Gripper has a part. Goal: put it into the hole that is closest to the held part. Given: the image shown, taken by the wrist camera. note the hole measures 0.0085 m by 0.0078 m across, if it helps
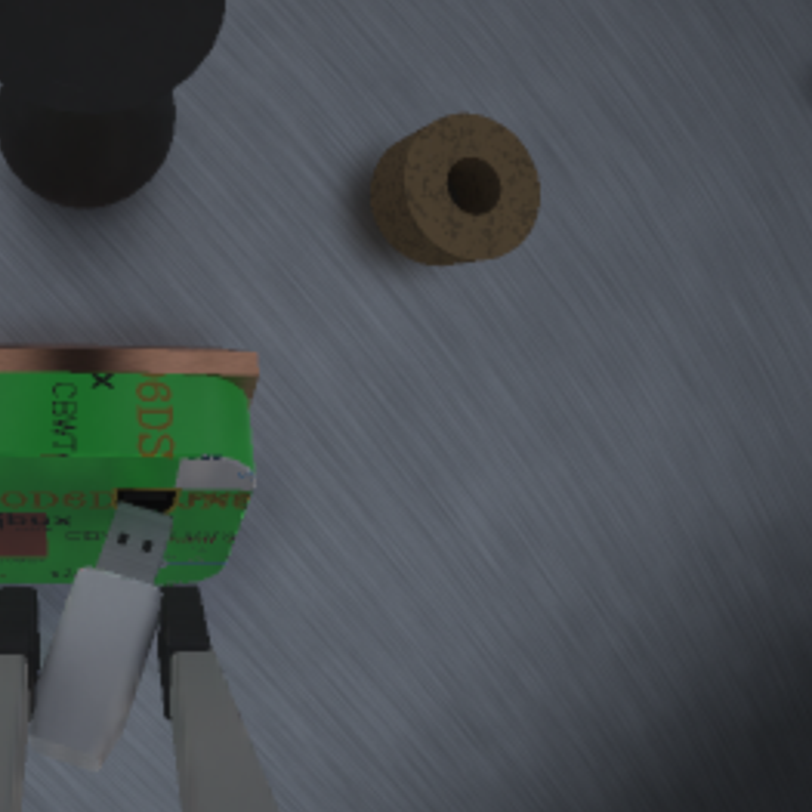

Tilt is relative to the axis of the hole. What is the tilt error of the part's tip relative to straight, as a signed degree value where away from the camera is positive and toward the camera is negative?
+3°
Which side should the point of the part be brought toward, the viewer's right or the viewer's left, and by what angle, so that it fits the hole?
The viewer's left, 18°
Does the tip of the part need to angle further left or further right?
Further left
